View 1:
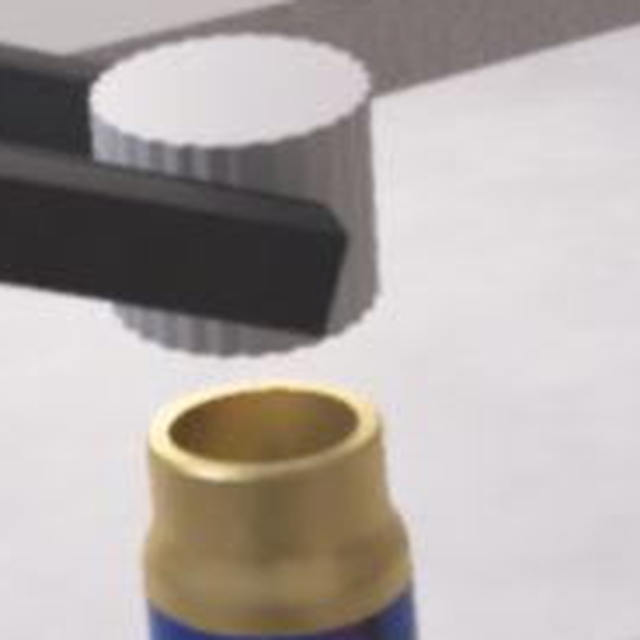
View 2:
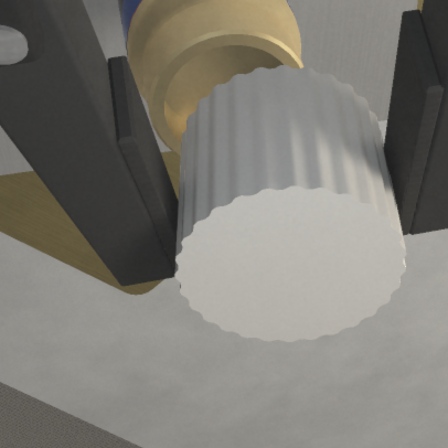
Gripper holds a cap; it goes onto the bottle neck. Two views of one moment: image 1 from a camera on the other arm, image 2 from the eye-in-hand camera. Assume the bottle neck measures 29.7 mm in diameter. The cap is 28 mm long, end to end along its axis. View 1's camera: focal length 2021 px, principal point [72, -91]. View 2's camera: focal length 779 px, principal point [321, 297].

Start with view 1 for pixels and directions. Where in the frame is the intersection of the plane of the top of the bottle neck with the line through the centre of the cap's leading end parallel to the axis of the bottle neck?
[255, 405]
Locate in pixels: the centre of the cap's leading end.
[244, 289]
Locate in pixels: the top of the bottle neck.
[262, 424]
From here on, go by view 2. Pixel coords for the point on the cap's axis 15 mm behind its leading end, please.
[287, 213]
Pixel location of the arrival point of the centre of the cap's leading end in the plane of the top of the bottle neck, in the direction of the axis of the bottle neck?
[264, 99]
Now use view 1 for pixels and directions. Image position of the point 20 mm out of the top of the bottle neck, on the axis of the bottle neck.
[247, 269]
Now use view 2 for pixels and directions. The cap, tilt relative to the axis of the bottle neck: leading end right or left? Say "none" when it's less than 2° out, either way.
Right
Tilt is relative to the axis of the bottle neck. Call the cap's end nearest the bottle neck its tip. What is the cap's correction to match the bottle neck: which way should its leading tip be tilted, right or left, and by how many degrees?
Left, 10 degrees
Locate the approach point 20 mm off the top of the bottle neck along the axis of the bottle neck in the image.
[252, 175]
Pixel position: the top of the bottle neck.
[231, 105]
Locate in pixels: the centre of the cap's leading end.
[282, 152]
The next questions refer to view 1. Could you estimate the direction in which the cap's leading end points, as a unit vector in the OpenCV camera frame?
[0.09, 0.95, 0.30]
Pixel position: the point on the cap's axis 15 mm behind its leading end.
[236, 181]
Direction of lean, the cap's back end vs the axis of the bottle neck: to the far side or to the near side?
Near side
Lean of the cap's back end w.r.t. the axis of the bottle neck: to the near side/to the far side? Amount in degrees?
10° to the near side
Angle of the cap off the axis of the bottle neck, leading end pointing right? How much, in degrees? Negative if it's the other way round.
-1
